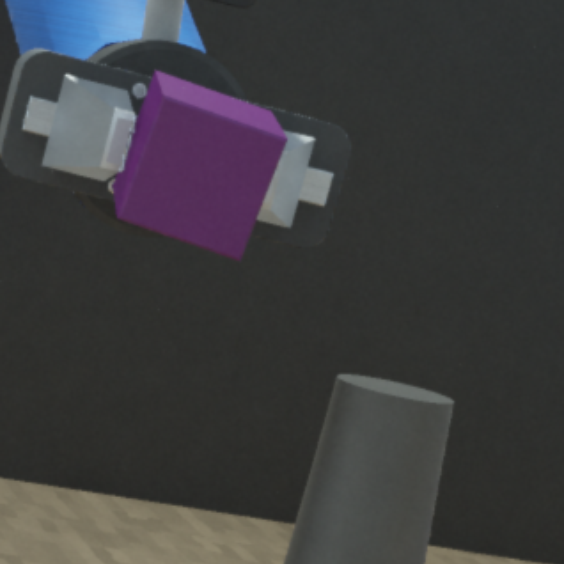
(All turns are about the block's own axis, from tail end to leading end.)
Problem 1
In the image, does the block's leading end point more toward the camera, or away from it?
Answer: toward
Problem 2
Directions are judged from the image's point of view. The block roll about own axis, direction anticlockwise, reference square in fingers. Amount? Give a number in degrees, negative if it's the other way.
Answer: -5
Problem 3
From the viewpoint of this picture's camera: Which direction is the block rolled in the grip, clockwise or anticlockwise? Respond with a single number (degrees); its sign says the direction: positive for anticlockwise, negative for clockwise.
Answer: -5
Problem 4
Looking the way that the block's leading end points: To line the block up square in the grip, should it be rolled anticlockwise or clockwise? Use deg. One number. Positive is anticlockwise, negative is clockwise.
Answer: -5
